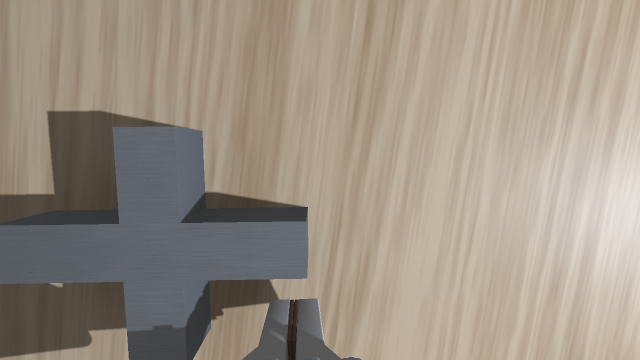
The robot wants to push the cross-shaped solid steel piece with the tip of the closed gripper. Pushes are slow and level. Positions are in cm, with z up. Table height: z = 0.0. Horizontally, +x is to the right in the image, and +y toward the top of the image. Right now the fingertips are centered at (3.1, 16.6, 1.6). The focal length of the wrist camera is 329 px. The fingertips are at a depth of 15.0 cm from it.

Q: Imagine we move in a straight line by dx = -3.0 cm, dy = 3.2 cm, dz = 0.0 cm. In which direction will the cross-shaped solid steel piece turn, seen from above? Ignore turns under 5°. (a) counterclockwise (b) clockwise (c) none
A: a
